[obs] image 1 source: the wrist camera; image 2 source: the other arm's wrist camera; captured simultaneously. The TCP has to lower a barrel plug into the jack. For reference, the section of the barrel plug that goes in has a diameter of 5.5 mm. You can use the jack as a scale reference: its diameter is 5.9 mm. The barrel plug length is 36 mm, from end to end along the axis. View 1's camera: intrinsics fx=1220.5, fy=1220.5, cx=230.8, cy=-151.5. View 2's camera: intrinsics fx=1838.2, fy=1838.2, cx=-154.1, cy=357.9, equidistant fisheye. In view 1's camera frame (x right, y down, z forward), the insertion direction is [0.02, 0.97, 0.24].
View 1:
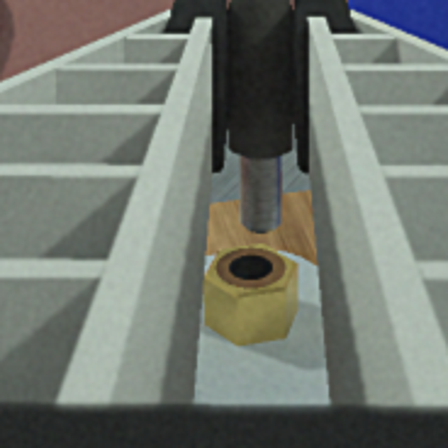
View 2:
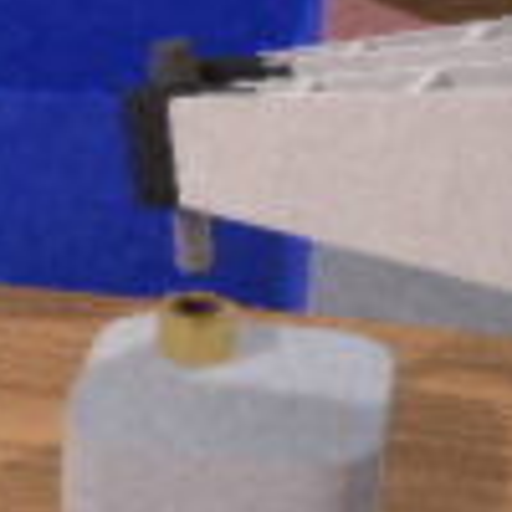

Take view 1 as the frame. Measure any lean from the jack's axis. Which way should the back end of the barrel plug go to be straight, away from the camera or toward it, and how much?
Toward the camera, 8 degrees.
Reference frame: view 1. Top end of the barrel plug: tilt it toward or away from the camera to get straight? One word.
toward
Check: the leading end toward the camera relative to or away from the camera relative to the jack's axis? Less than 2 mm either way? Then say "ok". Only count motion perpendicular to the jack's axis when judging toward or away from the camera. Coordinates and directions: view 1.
ok
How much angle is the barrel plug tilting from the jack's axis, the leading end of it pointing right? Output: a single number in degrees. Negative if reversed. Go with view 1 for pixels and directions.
-1
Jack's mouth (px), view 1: (250, 267)
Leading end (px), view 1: (261, 227)
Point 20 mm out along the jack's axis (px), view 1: (248, 129)
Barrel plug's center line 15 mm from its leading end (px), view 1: (260, 116)
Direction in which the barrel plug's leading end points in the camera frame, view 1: [0.01, 1.00, 0.10]
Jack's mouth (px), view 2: (195, 306)
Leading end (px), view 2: (196, 269)
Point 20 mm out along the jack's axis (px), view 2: (199, 184)
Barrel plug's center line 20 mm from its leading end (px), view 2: (181, 144)
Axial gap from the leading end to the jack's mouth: 5.4 mm
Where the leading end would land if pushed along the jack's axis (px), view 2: (195, 302)
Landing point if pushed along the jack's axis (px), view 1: (261, 264)
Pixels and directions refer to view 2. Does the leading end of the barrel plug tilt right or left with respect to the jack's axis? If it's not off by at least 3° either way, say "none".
Right
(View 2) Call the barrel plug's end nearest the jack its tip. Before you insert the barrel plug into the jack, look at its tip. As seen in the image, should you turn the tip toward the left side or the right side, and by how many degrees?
The left side, 7 degrees
